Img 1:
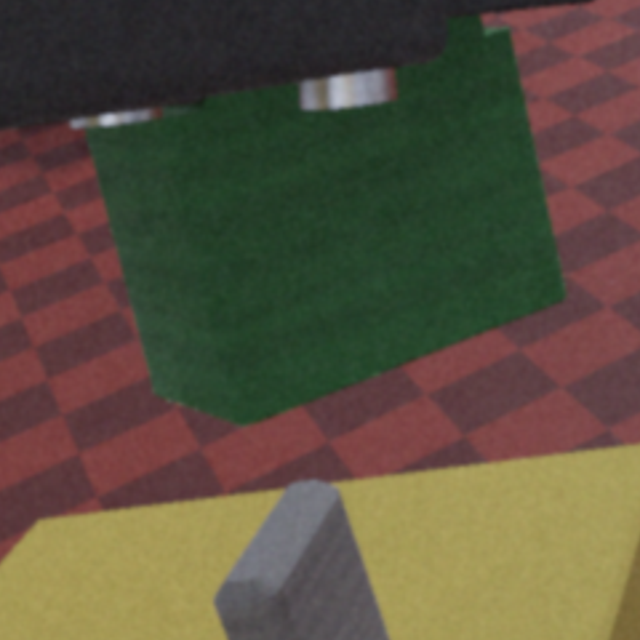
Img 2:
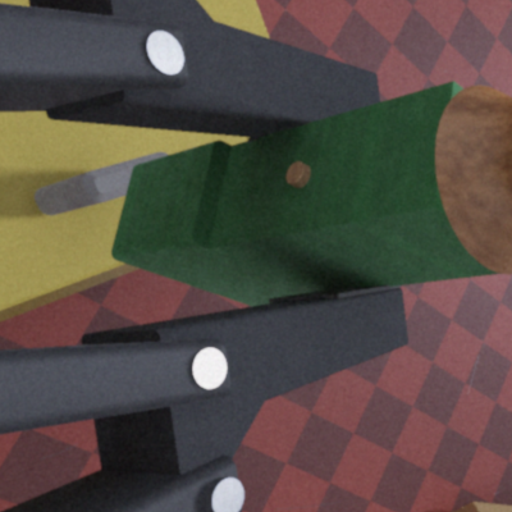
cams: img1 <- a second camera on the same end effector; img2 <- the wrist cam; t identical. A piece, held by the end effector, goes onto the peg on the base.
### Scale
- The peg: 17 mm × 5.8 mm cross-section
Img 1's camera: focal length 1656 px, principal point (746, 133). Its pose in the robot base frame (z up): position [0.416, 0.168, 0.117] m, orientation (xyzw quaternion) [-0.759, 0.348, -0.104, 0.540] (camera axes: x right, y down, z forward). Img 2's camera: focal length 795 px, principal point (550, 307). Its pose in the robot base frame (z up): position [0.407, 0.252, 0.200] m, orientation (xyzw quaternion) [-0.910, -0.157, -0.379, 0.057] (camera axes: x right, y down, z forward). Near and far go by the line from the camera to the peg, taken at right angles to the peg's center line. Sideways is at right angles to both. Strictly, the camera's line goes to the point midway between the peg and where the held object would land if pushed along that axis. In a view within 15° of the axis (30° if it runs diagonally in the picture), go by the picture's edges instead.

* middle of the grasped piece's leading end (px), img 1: (366, 346)
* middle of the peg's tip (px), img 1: (273, 528)
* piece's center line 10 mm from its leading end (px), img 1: (336, 222)
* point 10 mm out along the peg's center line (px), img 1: (235, 423)
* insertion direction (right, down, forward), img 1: [0.21, 0.92, 0.33]
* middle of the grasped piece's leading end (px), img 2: (198, 239)
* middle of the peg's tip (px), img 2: (135, 175)
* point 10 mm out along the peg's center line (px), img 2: (158, 168)
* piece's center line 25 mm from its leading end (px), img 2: (294, 221)
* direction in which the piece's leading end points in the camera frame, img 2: [-0.84, 0.07, 0.54]
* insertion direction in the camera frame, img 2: [-0.75, 0.01, 0.66]
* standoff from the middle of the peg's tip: 1.6 cm
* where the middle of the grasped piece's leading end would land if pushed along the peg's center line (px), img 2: (160, 245)
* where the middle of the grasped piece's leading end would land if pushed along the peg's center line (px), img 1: (421, 517)

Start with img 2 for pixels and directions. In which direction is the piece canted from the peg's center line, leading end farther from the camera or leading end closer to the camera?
closer

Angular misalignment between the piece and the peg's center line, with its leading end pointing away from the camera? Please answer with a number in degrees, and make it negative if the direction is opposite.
-9.0

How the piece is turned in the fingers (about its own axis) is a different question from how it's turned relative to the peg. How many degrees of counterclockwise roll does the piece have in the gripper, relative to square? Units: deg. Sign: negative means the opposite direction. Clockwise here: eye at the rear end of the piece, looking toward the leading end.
-23.9

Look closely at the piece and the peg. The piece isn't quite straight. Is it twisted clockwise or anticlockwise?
clockwise

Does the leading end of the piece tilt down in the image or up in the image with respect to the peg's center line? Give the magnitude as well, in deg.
0.6° down

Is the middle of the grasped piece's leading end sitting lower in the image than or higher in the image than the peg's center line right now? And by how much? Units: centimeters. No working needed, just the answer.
1.3 cm lower

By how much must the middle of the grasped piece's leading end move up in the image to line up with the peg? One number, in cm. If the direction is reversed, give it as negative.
1.3

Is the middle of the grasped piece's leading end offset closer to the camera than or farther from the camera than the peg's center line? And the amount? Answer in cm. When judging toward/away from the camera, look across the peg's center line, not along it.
0.0 cm

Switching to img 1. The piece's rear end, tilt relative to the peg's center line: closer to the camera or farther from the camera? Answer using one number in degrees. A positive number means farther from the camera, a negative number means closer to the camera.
7.7
